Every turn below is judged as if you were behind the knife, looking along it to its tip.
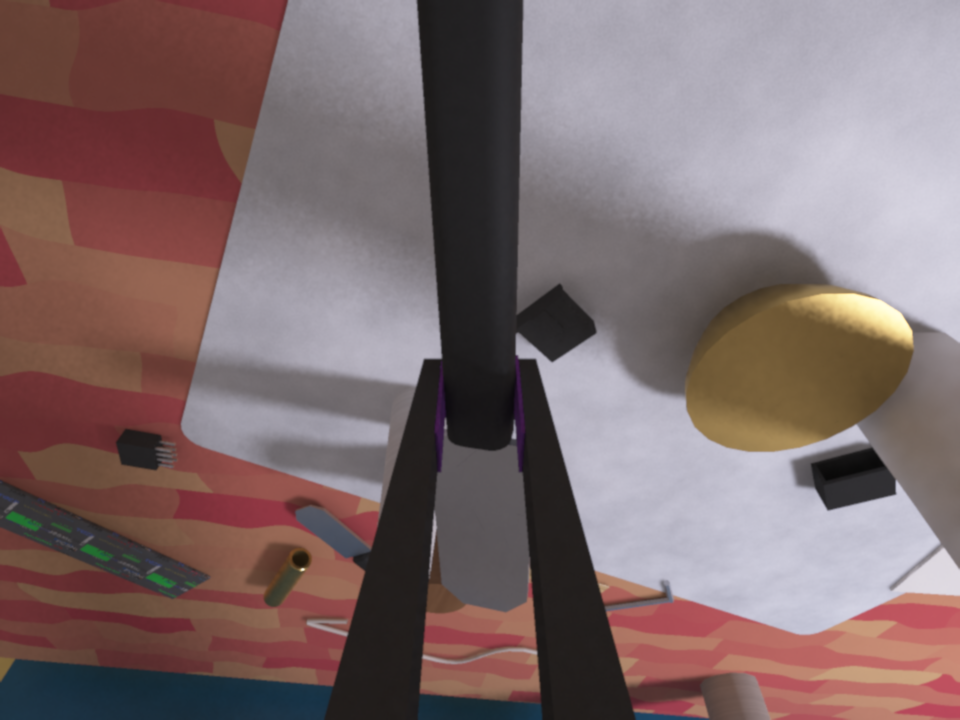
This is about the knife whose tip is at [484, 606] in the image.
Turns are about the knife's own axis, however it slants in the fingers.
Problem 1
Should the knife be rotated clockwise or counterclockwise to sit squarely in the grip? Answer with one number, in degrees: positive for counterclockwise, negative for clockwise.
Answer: 13.4
